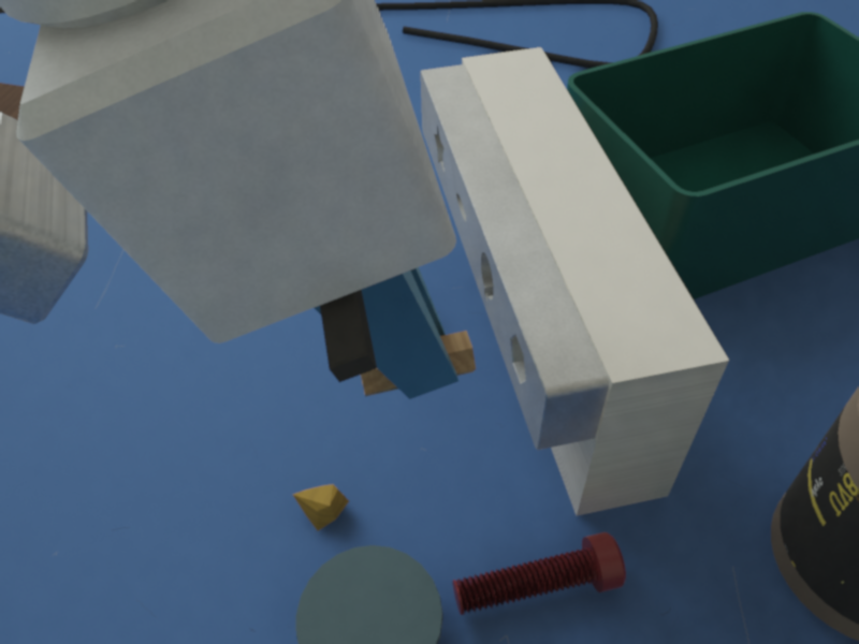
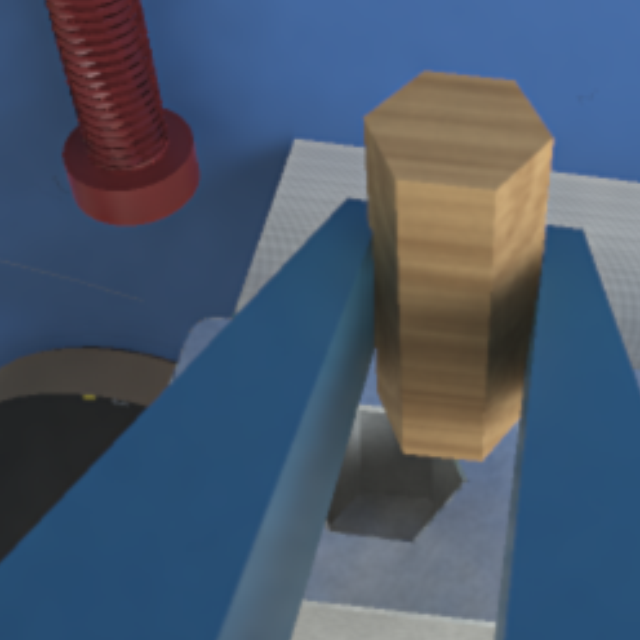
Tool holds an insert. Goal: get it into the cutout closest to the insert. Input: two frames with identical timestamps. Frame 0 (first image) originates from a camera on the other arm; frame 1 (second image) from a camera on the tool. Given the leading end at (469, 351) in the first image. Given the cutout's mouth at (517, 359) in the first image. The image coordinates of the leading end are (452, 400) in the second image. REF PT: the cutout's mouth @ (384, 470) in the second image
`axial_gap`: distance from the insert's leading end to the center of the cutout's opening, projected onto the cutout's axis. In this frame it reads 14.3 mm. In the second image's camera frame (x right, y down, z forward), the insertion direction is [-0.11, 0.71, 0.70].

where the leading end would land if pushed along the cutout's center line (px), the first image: (511, 343)
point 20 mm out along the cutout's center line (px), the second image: (384, 361)
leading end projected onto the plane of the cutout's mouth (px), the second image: (447, 476)
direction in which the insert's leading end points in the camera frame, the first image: [0.97, -0.21, 0.12]
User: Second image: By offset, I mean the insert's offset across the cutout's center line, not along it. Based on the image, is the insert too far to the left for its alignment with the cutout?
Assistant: No
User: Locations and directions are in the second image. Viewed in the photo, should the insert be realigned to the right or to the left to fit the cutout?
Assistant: Left
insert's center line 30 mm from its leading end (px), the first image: (380, 371)
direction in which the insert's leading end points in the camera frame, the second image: [-0.09, 0.73, 0.68]
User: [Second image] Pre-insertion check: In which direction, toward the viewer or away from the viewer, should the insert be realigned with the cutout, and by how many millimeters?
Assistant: Away from the viewer, 0.7 mm
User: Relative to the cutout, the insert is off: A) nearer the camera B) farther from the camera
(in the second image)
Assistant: A
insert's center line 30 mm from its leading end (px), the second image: (457, 185)
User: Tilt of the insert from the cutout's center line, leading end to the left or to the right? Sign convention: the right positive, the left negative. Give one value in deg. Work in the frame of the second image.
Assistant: 1
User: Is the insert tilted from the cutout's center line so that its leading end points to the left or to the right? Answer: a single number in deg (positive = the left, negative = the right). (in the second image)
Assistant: -1
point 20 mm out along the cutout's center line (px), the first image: (457, 370)
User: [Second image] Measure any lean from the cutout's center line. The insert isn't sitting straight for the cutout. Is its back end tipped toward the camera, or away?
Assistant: Away
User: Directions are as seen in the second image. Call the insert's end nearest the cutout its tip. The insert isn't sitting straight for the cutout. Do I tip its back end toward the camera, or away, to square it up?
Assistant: Toward
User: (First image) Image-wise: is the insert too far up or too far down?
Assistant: Too far up
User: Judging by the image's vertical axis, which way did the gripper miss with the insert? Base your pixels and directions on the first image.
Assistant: Up
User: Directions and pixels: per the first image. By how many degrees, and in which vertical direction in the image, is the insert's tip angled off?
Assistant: 2° up
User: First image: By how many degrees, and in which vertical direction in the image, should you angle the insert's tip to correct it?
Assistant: 2° down
